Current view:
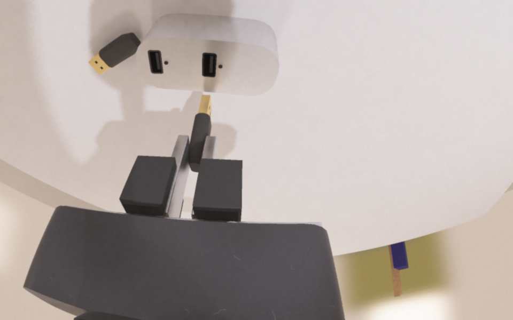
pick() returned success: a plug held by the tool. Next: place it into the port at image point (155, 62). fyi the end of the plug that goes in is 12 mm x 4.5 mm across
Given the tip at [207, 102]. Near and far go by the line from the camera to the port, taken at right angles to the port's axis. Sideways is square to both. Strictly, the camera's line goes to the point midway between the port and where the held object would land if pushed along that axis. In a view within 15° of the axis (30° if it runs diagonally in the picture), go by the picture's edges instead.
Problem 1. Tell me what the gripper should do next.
Tilt the plug's tail end 5° towards the camera, pivoting on its tip. Roll it 4° clockwise, as seen from its tail end. Shift the plug 30.7 mm left and 14.5 mm towards the camera. Then guide it straight in.
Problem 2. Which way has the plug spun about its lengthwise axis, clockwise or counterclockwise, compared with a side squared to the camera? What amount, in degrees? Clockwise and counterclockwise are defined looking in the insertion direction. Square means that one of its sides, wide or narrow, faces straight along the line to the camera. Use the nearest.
counterclockwise, 11°
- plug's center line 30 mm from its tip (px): [198, 153]
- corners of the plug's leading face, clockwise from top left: [201, 94], [210, 94], [212, 109], [203, 109]
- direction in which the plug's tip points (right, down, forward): [0.03, -0.89, 0.45]
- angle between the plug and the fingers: 21°
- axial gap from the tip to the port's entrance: 1.6 mm
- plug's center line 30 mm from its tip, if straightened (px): [198, 150]
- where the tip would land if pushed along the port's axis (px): [207, 100]
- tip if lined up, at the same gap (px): [154, 64]
